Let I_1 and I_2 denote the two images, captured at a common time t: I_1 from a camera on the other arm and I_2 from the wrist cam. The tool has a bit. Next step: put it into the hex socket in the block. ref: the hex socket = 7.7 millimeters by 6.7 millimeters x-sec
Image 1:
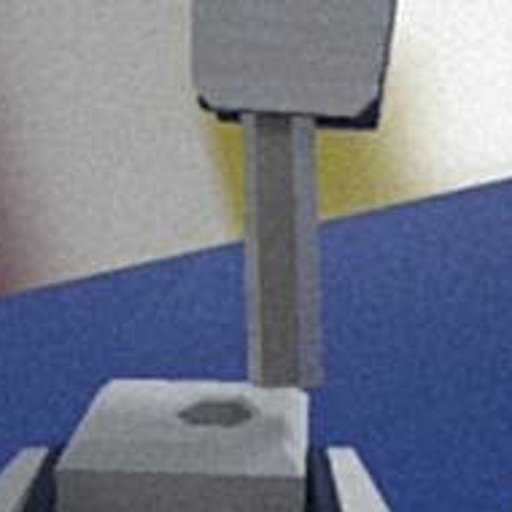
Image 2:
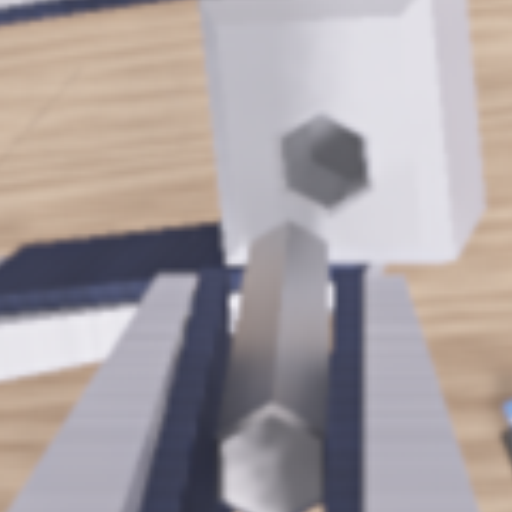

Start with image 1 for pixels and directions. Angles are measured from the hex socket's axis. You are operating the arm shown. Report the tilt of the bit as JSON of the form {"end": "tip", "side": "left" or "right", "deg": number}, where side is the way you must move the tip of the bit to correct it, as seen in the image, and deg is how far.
{"end": "tip", "side": "left", "deg": 2}

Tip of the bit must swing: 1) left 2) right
1

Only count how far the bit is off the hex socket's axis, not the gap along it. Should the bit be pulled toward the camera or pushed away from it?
pushed

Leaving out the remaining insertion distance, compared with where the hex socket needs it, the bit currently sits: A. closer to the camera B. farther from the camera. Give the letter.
A

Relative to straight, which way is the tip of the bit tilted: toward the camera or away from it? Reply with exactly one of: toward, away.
toward
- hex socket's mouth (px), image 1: [215, 409]
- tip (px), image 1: [285, 385]
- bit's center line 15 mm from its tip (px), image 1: [280, 221]
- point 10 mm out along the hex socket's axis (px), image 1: [214, 307]
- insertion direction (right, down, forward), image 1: [0.00, 0.98, 0.20]
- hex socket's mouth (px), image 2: [322, 163]
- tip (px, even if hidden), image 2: [289, 262]
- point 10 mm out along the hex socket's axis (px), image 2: [285, 200]
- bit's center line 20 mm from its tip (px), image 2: [282, 346]
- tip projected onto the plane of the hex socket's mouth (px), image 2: [301, 248]
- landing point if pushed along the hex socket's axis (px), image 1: [285, 421]
